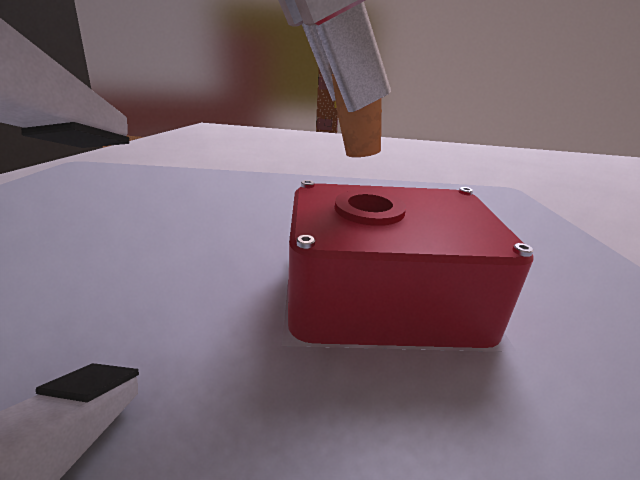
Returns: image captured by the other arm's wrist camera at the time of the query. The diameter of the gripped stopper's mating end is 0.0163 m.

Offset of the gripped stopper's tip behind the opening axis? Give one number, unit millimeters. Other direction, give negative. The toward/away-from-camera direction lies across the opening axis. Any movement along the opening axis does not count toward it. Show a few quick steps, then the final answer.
Tip at (363, 152), opening at (370, 202)
Gap along the axis ≈ 16.0 mm
Pushed straight in, it lands at (359, 190)
Its miss has a component of 10.7 px away from the viewer
Scale that way ≈ 0.95 px/mm
Offset = 10.7 / 0.95 = 11.3 mm
So: 11.3
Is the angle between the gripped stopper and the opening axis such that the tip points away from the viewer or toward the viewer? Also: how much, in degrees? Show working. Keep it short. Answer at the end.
Tip at (363, 152)
10 mm back along its center line: (360, 126)
If it were straight, that would be at (366, 126)
The difference has a component of 0.1 px away from the viewer
At about 0.57 px/mm, that's 0.1 / 0.57 = 0.2 mm
Its tail end leans asin(0.2 / 10) = 1° that way, so its tip points toward the viewer
So: 1° toward
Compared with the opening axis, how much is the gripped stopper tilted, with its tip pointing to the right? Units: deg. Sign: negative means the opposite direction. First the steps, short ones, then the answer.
Tip at (363, 152)
10 mm back along its center line: (360, 126)
If it were straight, that would be at (366, 126)
The difference has a component of 5.4 px to the left
At about 2.65 px/mm, that's 5.4 / 2.65 = 2.0 mm
Its tail end leans asin(2.0 / 10) = 12° that way, so its tip points to the right
So: 12
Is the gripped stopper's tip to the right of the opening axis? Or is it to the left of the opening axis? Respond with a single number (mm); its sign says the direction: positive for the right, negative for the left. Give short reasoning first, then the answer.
Tip at (363, 152), opening at (370, 202)
Gap along the axis ≈ 16.0 mm
Pushed straight in, it lands at (359, 190)
Its miss has a component of 12.7 px to the left
Scale that way ≈ 2.52 px/mm
Offset = 12.7 / 2.52 = 5.0 mm
So: -5.0
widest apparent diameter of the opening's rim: 45 px
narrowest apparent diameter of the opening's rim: 17 px
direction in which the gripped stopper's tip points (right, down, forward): [0.15, 0.89, 0.44]
